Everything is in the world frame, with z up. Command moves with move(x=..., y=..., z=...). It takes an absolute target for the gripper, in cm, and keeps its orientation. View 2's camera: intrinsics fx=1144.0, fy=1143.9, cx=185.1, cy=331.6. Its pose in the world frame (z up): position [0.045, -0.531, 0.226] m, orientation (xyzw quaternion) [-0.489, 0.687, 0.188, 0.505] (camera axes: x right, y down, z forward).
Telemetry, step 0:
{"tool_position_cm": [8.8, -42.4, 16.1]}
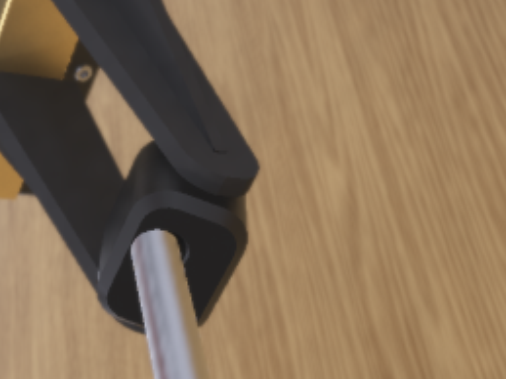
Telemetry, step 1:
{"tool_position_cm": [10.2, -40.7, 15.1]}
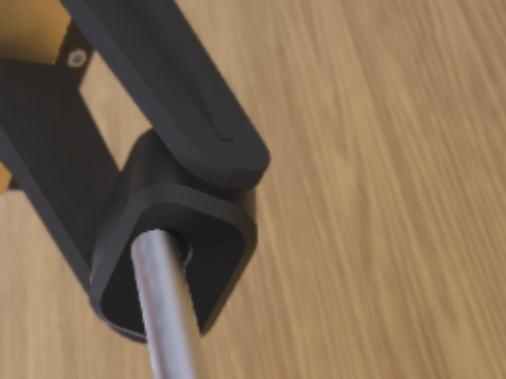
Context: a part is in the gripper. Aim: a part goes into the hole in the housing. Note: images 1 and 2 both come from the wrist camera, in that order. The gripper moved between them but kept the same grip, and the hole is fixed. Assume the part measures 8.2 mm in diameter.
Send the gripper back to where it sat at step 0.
move(x=8.8, y=-42.4, z=16.1)
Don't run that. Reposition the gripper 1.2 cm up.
move(x=10.2, y=-40.7, z=16.3)
